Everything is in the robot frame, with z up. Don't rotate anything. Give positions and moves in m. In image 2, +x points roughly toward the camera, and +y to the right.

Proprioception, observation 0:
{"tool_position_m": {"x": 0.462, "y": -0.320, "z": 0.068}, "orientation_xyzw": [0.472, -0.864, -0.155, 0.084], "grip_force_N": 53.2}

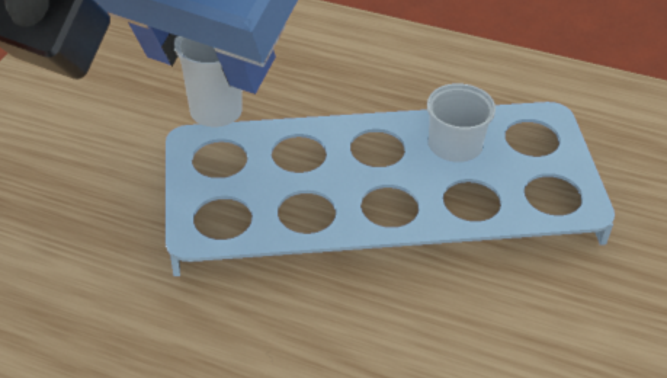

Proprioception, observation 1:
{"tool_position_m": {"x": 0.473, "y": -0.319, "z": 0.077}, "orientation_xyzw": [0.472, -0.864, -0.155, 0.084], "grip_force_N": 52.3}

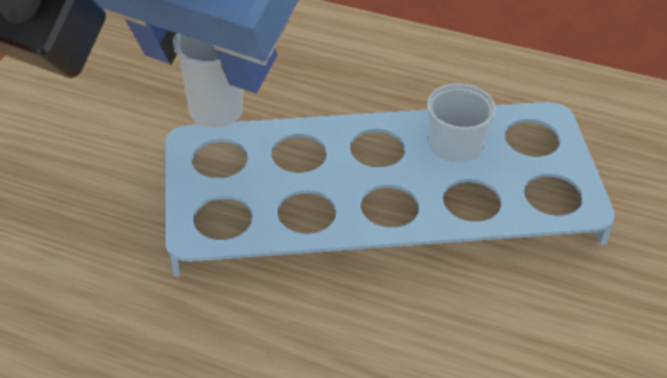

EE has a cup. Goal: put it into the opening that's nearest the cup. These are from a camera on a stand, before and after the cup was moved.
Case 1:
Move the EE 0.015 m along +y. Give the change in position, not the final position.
{"x": 0.000, "y": 0.015, "z": 0.000}

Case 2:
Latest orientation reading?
[0.472, -0.864, -0.155, 0.084]
